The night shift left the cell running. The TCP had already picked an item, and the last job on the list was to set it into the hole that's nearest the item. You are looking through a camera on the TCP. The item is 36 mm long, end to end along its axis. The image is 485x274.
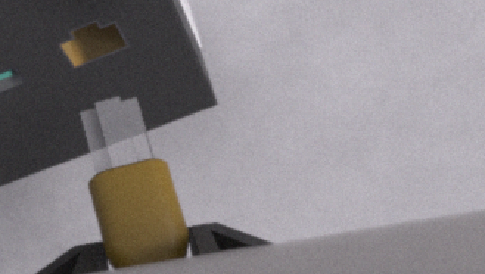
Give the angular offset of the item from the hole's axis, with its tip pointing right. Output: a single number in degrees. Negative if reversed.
-4
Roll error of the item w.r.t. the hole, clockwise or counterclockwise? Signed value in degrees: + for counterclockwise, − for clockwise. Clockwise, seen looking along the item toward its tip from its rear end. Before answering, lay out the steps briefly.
Across its tip, its midline runs from (81, 119) to (137, 104)
Matched to the hole, that would run from (83, 121) to (136, 101)
So it's rolled about 14° clockwise
Final answer: -14
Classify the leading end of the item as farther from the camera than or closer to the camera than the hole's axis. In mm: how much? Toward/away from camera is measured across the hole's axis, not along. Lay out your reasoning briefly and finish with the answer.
Tip at (109, 111), hole at (94, 45)
Gap along the axis ≈ 17.8 mm
Pushed straight in, it lands at (96, 50)
Its miss has a component of 5.5 px farther from the camera
Scale that way ≈ 3.43 px/mm
Offset = 5.5 / 3.43 = 1.6 mm
Final answer: 1.6 mm farther
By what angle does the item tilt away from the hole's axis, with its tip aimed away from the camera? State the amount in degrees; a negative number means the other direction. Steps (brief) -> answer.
If it were straight, the item would be seen about 49° from end-on
It's seen about 62° from end-on
Its rear end leans 62 - 49 = 13° farther from the camera, so its tip points closer to the camera
Final answer: -13
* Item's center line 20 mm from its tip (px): (134, 200)
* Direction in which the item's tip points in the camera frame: [-0.25, -0.90, 0.35]
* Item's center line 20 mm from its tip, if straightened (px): (125, 190)
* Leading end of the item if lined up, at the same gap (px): (106, 106)
